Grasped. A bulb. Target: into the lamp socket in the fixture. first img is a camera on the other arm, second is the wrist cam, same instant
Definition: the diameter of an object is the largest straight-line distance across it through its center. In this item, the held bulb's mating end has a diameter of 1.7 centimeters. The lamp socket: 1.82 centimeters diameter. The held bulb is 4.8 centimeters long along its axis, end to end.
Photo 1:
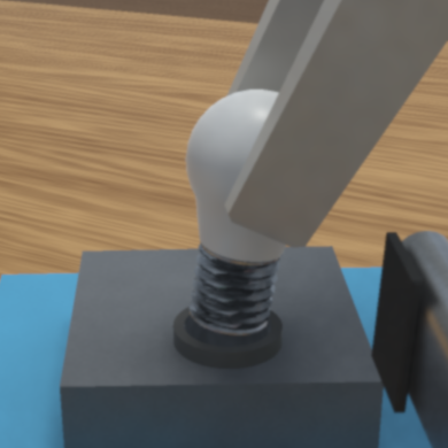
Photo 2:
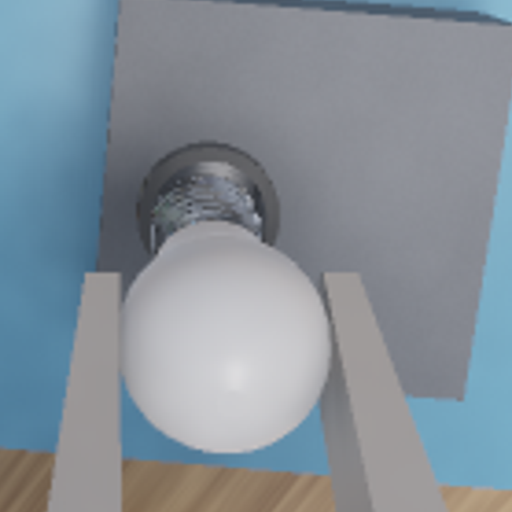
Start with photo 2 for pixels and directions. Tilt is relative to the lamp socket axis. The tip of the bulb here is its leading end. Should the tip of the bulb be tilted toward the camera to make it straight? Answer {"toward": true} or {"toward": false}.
{"toward": false}

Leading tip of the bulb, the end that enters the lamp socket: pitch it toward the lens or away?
Away

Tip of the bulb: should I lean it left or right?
Left.

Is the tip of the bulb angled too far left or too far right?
Too far right

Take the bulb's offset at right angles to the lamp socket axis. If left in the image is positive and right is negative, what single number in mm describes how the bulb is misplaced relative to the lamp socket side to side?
+1 mm

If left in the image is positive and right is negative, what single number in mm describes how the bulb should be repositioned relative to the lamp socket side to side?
-1 mm

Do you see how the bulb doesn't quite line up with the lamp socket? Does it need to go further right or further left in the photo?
It needs to go further right.
